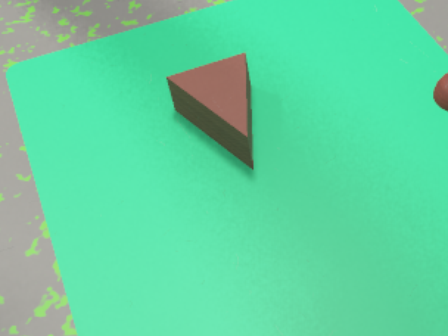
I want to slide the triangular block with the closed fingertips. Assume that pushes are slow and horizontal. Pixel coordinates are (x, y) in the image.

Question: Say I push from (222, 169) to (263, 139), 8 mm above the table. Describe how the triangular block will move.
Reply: It slides, and turns counterclockwise by about 25° (seen from above).
